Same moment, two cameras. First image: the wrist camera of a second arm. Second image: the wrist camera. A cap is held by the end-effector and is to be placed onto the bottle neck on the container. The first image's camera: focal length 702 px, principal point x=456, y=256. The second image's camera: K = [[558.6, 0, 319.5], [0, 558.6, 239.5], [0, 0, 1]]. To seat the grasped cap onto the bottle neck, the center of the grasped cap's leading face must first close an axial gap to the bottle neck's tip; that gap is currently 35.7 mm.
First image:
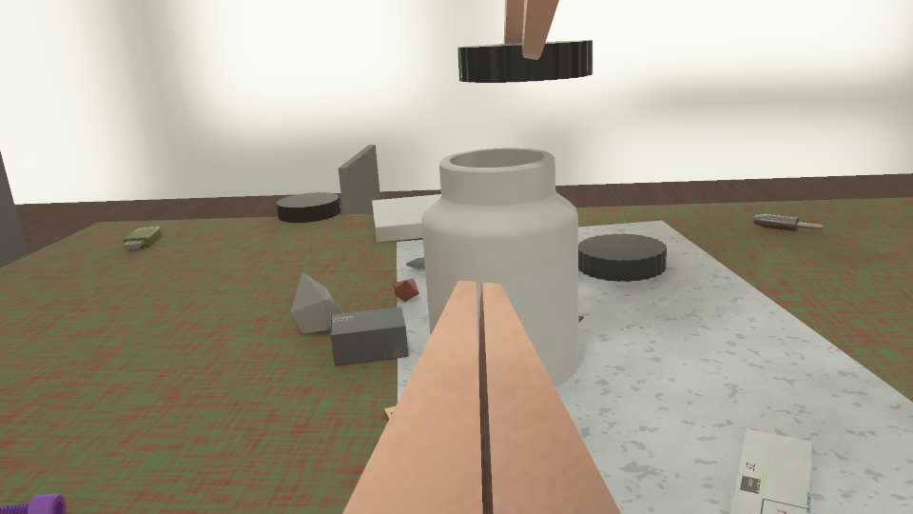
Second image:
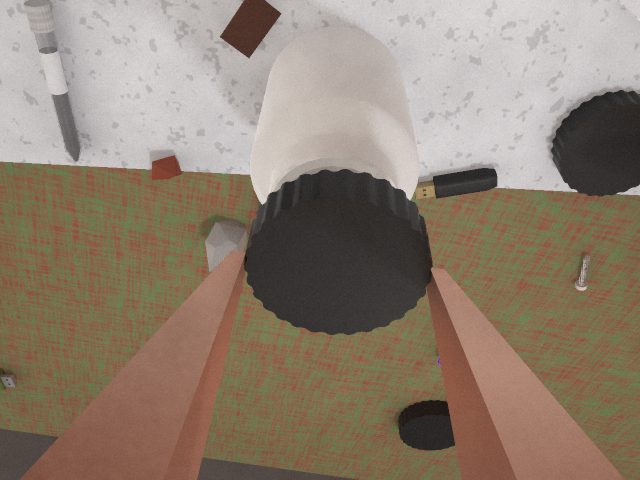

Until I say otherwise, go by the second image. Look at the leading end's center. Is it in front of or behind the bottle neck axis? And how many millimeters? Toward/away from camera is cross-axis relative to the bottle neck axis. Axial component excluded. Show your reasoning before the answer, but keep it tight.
The second image: leading end at x=338, y=243, bottle neck at x=333, y=212
The first image: leading end at x=525, y=77, bottle neck at x=496, y=158
Let g be the gap along the axis, d the offset away from the second image's camera, and s the offset to the right in the second image
s ≈ 1.8 mm
In the second image it looks 10.5 mm out along the axis: 0.61 g + 0.79 d - 0.01 s = 10.5
In the first image it looks 35.2 mm out along the axis: 0.98 g - 0.03 d - 0.18 s = 35.2
Solving: g = 35.8 mm, d = -14.3 mm
=> In front, 14.3 mm
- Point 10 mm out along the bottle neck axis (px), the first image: x=495, y=136
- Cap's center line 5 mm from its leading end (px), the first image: x=525, y=65
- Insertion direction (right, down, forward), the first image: [0.06, 0.95, 0.31]
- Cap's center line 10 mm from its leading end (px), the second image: x=337, y=263
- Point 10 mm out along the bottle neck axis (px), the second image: x=333, y=228
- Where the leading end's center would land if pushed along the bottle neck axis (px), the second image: x=338, y=183
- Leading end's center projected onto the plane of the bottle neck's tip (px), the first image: x=527, y=156
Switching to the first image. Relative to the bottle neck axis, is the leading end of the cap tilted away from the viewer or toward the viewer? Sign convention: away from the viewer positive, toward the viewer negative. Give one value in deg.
-1
